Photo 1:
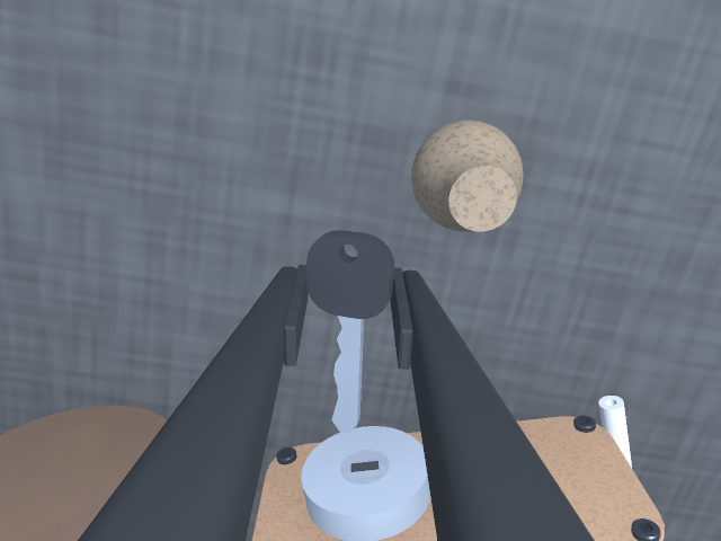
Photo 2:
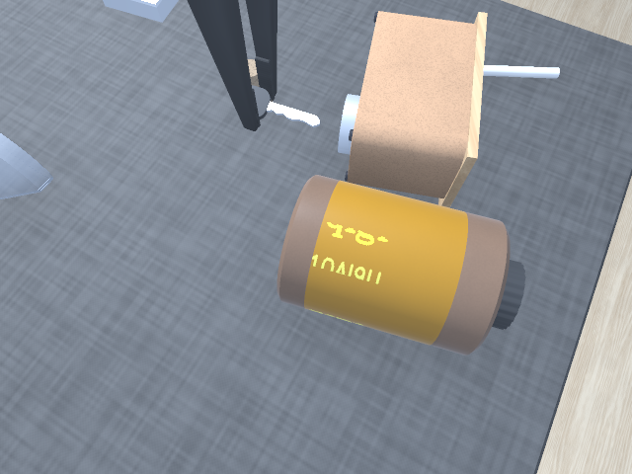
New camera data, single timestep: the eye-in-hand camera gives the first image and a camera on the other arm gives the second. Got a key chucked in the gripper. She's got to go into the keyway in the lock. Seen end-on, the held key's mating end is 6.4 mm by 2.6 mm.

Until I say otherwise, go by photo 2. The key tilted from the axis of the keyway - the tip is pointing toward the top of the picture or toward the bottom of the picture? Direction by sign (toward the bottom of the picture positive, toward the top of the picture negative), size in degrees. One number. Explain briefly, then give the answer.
Tip at (319, 123)
30 mm back along its center line: (269, 108)
If it were straight, that would be at (267, 115)
The difference has a component of 7.3 px toward the top of the picture
At about 1.85 px/mm, that's 7.3 / 1.85 = 3.9 mm
Its back end leans asin(3.9 / 30) = 7° that way, so its tip points toward the bottom of the picture
=> 7
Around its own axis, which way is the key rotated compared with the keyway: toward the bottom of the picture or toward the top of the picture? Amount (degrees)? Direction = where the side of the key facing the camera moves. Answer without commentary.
16° down
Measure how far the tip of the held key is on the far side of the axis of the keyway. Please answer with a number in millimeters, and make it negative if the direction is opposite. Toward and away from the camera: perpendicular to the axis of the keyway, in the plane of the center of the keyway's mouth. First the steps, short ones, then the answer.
Photo 2: tip at (319, 123), keyway at (343, 123)
Photo 1: tip at (345, 429), keyway at (364, 466)
Let g be the gap along the axis, d the offset away from photo 2's camera, and s the offset downward in photo 2
s ≈ 1.7 mm
In photo 2 it looks 12.7 mm out along the axis: 1.0 g - 0.07 d = 12.7
In photo 1 it looks -3.2 mm across the axis (right is positive): 0.69 d - 0.72 s = -3.2
Solving: g = 12.5 mm, d = -2.9 mm
=> -2.9
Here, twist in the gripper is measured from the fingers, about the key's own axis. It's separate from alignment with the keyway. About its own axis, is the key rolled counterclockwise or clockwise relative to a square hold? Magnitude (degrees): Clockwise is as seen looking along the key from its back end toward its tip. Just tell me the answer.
16° clockwise
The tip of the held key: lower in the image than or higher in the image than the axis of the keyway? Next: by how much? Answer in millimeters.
1.7 mm lower
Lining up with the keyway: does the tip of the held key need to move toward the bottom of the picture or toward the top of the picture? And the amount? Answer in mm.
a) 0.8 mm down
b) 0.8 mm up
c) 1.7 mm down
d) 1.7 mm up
d
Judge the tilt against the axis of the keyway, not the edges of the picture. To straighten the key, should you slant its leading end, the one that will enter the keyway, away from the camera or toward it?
away
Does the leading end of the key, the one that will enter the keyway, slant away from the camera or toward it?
toward
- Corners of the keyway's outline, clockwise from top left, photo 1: (350, 463), (378, 460), (378, 469), (350, 472)
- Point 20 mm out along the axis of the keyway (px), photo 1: (354, 399)
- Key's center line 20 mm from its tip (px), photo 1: (347, 357)
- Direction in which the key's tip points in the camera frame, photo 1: [-0.03, 0.92, 0.39]
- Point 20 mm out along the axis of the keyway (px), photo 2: (307, 118)
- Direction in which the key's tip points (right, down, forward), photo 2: [0.93, 0.33, -0.15]
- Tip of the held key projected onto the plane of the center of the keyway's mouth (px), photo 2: (342, 126)
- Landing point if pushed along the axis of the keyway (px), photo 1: (352, 471)
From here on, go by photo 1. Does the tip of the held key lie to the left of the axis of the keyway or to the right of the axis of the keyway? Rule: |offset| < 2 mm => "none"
Left
